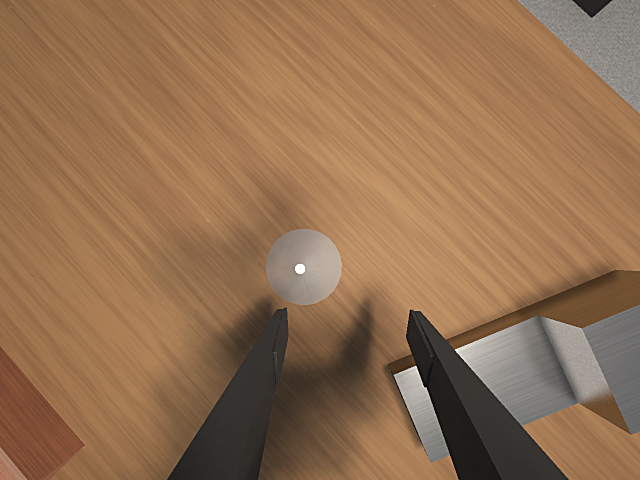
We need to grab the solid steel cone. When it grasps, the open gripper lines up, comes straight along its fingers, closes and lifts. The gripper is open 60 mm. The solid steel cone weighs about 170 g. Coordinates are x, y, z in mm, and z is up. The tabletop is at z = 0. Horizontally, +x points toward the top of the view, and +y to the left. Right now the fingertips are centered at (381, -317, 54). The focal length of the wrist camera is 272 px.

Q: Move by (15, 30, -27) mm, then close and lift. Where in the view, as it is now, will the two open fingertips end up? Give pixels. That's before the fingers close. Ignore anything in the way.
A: (245, 284) and (343, 285)

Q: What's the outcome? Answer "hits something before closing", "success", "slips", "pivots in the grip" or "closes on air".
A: closes on air

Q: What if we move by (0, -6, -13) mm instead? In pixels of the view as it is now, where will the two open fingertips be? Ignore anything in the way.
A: (302, 315) and (411, 317)

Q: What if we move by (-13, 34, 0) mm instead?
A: (221, 347) and (339, 350)

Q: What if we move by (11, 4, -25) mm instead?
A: (287, 291) and (387, 292)
